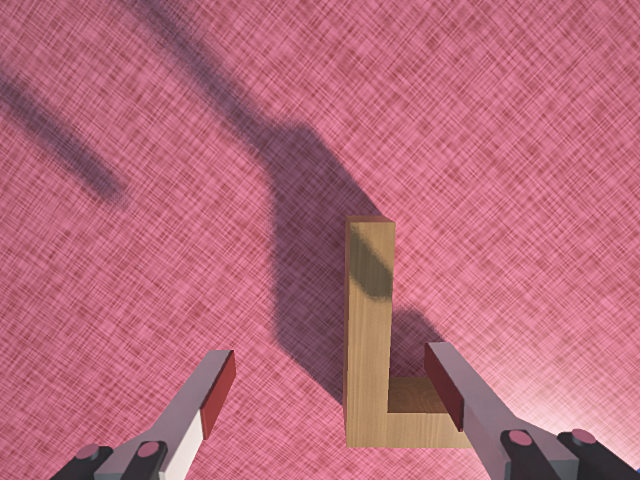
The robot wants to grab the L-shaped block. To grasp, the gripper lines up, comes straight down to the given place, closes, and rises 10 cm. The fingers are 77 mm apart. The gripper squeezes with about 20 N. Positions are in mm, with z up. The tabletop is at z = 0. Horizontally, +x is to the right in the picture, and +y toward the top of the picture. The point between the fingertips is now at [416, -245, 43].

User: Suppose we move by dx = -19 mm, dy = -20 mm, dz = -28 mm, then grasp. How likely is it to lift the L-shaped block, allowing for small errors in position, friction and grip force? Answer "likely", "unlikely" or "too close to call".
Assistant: unlikely

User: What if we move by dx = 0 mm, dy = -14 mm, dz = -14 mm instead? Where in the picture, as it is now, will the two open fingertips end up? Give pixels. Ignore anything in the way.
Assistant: [244, 372] and [412, 366]
